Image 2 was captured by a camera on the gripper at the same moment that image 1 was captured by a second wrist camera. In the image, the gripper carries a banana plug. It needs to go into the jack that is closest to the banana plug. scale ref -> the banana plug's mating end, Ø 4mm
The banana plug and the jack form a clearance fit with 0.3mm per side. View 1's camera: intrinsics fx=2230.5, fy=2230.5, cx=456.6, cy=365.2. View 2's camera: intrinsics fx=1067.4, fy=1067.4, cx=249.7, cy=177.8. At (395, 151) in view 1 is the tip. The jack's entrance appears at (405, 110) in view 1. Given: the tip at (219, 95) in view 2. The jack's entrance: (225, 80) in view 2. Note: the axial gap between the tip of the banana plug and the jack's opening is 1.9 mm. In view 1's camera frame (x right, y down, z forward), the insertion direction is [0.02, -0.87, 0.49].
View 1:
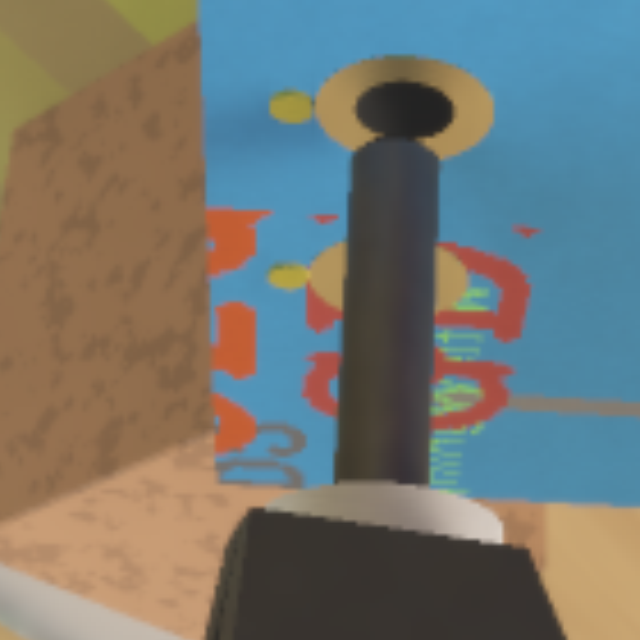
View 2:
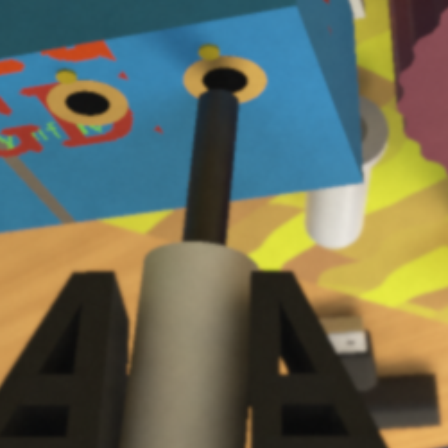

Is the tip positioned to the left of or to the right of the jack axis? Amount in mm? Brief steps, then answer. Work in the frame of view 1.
Tip at (395, 151), jack at (405, 110)
Gap along the axis ≈ 1.9 mm
Pushed straight in, it lands at (397, 115)
Its miss has a component of 7.5 px to the left
Scale that way ≈ 22.3 px/mm
Offset = 7.5 / 22.3 = 0.3 mm
=> left, 0.3 mm
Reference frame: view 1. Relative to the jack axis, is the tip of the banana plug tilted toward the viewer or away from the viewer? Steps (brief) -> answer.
Tip at (395, 151)
10 mm back along its center line: (387, 353)
If it were straight, that would be at (387, 345)
The difference has a component of 8.8 px away from the viewer
At about 11.72 px/mm, that's 8.8 / 11.72 = 0.8 mm
Its tail end leans asin(0.8 / 10) = 5° that way, so its tip points toward the viewer
=> toward
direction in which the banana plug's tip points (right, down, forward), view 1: [0.03, -0.90, 0.43]
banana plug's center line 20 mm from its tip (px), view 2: (199, 288)
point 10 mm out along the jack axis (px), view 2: (223, 169)
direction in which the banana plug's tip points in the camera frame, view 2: [0.07, -0.87, 0.48]
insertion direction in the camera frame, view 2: [0.00, -0.86, 0.51]
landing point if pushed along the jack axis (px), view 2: (219, 79)
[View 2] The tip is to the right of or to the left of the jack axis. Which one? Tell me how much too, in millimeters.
left, 0.5 mm
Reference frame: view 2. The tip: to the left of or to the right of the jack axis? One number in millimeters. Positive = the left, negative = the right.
0.5
